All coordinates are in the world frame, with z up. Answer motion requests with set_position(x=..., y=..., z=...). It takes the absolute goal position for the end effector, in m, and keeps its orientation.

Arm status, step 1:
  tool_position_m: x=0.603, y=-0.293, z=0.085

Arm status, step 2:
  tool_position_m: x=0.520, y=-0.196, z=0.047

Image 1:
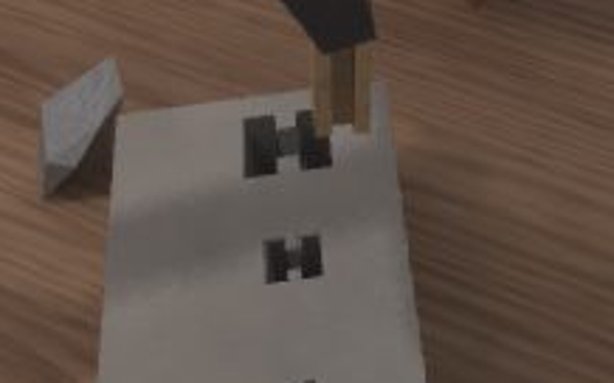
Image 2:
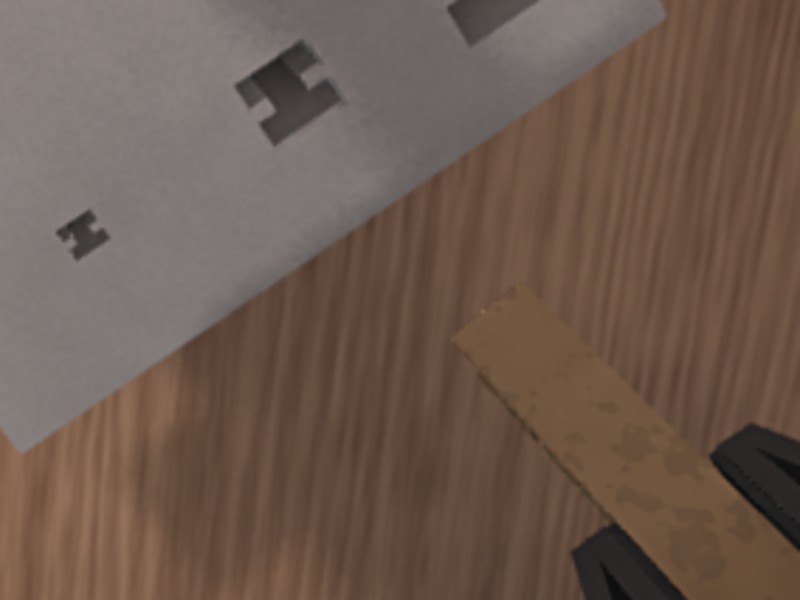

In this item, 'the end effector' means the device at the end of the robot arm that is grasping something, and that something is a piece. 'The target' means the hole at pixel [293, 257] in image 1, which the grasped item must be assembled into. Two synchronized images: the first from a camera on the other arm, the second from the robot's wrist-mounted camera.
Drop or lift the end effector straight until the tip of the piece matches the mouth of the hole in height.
set_position(x=0.520, y=-0.196, z=0.014)

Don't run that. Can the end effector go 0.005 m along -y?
set_position(x=0.520, y=-0.201, z=0.047)

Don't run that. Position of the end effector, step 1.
x=0.603, y=-0.293, z=0.085
